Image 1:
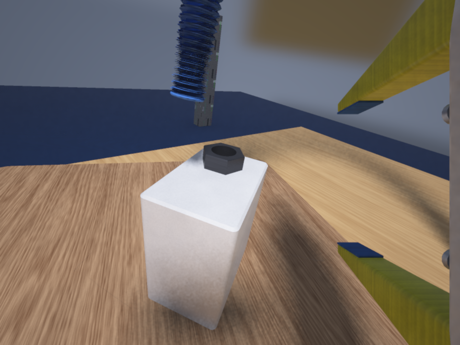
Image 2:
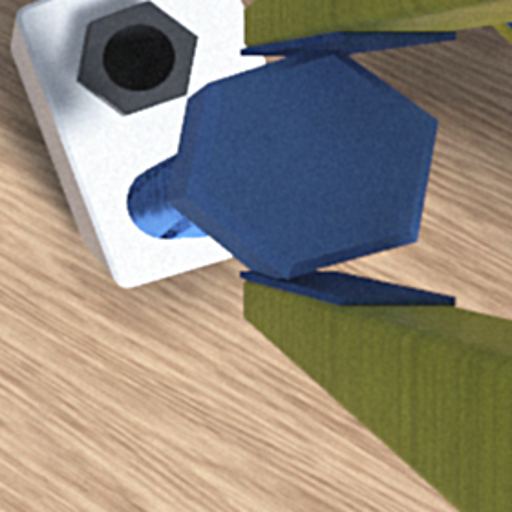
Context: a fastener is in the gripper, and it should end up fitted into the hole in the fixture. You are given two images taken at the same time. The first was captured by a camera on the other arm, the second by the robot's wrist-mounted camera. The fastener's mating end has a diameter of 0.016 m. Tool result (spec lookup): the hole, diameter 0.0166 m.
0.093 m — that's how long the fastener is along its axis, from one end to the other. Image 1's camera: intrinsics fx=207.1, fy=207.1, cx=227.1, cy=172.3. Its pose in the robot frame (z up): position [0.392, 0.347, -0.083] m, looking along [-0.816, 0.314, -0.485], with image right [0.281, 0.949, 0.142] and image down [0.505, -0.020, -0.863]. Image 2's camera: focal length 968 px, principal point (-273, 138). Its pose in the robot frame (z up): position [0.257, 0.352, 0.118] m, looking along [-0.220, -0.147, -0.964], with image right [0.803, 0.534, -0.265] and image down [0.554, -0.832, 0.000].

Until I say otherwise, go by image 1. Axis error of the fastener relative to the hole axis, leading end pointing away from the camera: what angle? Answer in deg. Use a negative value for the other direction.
-4.5
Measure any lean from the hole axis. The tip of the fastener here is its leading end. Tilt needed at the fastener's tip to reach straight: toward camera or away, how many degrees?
Away, 4.5°
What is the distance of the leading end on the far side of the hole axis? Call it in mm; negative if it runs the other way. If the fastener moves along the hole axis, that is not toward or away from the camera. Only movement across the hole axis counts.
-25
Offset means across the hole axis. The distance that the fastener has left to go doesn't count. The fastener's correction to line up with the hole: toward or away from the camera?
Away
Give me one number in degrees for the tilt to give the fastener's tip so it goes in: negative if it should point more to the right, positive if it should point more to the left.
-5.5°
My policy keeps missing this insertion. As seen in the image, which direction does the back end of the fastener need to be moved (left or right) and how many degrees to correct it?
Left, 5.5 degrees
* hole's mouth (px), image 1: (223, 150)
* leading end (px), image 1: (187, 97)
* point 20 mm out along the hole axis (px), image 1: (228, 120)
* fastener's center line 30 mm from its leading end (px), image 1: (199, 19)
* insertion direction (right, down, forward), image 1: [-0.14, 0.86, 0.49]
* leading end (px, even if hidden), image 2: (164, 203)
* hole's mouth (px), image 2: (138, 57)
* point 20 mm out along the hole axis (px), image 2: (151, 50)
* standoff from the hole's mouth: 34 mm
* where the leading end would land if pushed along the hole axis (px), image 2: (140, 194)
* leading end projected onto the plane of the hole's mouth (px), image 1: (184, 164)
